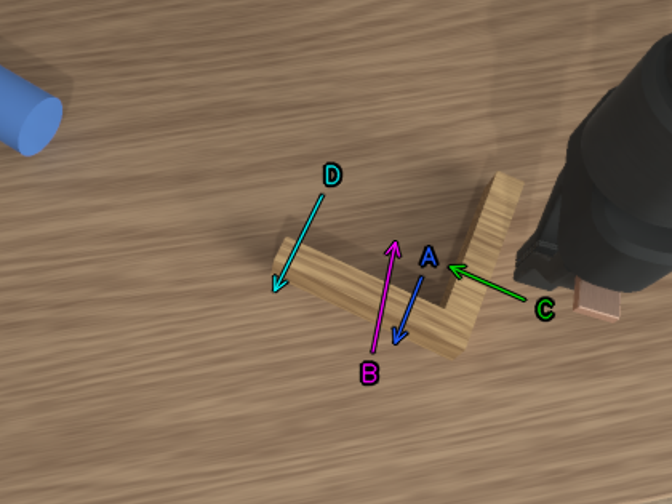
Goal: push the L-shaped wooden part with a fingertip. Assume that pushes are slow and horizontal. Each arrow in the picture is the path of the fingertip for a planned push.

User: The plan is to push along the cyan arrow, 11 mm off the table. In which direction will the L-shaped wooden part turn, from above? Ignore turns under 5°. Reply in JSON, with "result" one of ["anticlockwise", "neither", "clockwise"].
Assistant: {"result": "anticlockwise"}
